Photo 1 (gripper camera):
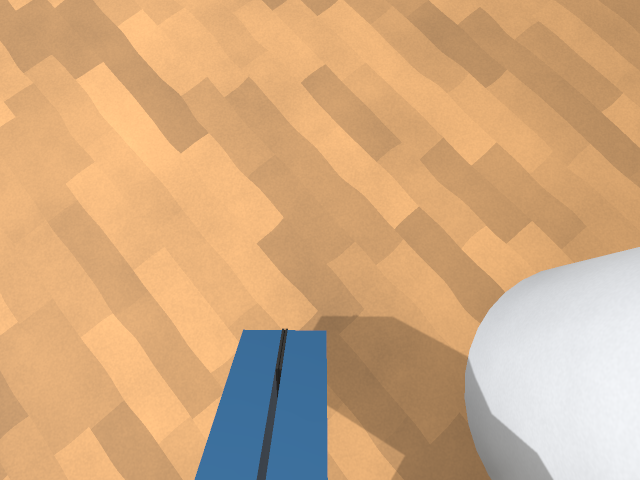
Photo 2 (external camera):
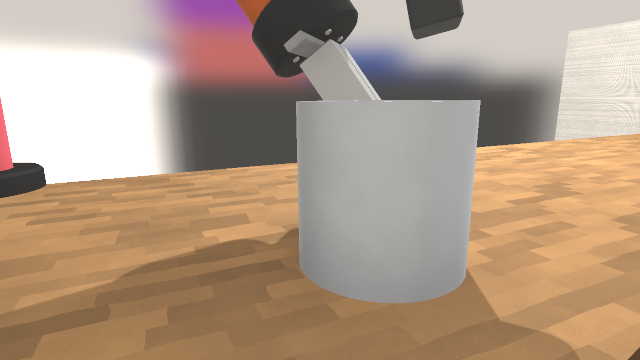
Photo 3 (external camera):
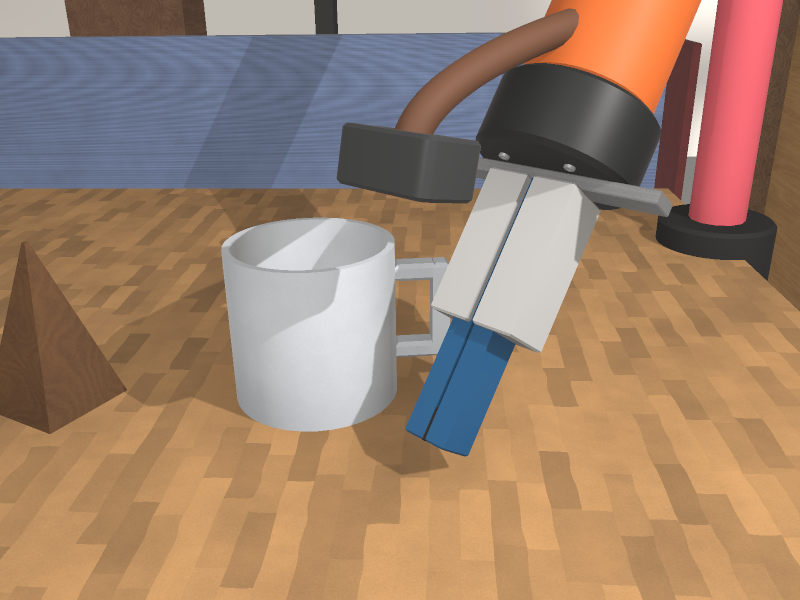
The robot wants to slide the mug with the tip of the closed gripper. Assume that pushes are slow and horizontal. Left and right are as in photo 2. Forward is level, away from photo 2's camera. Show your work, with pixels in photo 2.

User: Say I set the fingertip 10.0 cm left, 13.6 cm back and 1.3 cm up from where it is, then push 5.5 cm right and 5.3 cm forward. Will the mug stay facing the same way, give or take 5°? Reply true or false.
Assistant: Center of mass: [374, 194]
Path: [248, 247] to [372, 206]
Looking along the push, its line passes 0.1 cm left of the center of mass.
That leaves almost no lever to turn it.
Answer: true
